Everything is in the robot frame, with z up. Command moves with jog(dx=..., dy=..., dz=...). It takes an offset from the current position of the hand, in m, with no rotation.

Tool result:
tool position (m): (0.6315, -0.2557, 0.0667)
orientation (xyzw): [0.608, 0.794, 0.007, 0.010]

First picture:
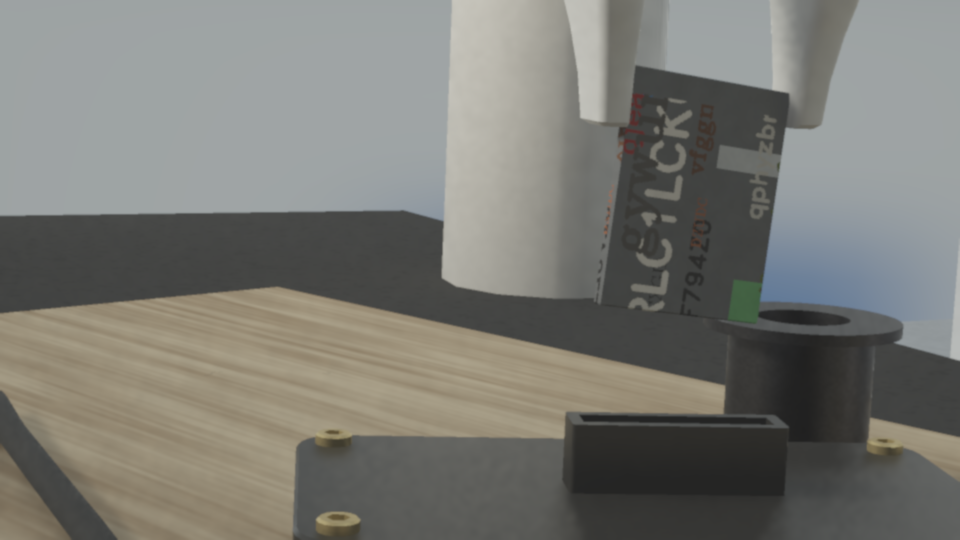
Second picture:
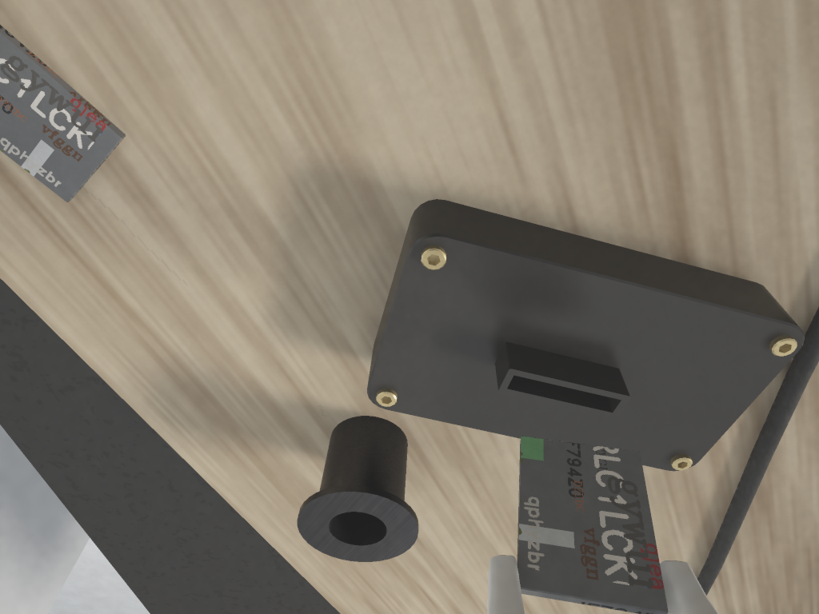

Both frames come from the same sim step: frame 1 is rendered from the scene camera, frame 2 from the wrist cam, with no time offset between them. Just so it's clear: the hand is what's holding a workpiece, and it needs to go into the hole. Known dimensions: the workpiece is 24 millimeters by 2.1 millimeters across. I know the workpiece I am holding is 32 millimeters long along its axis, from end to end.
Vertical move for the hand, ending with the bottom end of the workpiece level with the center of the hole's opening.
jog(dx=0.0000, dy=0.0000, dz=-0.0145)
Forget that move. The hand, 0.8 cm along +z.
jog(dx=0.0000, dy=0.0000, dz=0.0080)
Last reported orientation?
[0.608, 0.794, 0.007, 0.010]
